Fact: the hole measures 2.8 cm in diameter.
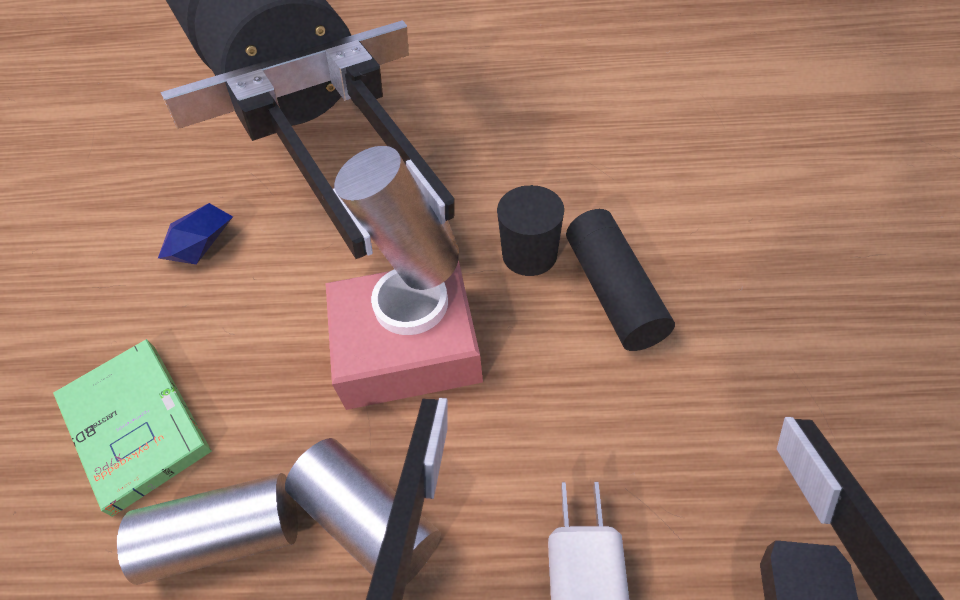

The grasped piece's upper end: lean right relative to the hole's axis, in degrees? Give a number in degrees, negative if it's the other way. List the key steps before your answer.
Tip at (429, 264)
50 mm back along its center line: (376, 186)
If it were straight, that would be at (413, 182)
The difference has a component of 37.1 px left
At about 2.65 px/mm, that's 37.1 / 2.65 = 14.0 mm
Its upper end leans asin(14.0 / 50) = 16° that way, so its tip points right
=> -16
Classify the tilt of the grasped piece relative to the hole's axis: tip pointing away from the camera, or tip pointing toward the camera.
Toward
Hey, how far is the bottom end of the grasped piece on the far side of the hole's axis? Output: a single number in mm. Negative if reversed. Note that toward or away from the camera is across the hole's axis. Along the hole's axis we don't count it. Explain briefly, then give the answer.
Tip at (429, 264), hole at (409, 295)
Gap along the axis ≈ 6.5 mm
Pushed straight in, it lands at (431, 273)
Its miss has a component of 16.8 px away from the camera
Scale that way ≈ 1.79 px/mm
Offset = 16.8 / 1.79 = 9.4 mm
=> 9.4
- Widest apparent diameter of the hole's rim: 64 px
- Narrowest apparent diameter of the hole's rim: 51 px
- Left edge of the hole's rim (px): (377, 302)
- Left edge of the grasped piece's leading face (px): (402, 276)
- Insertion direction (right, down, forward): [0.05, 0.57, 0.82]
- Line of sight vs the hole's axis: 36°
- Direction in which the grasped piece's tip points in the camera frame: [0.34, 0.55, 0.76]
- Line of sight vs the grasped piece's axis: 45°
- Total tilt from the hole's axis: 17°
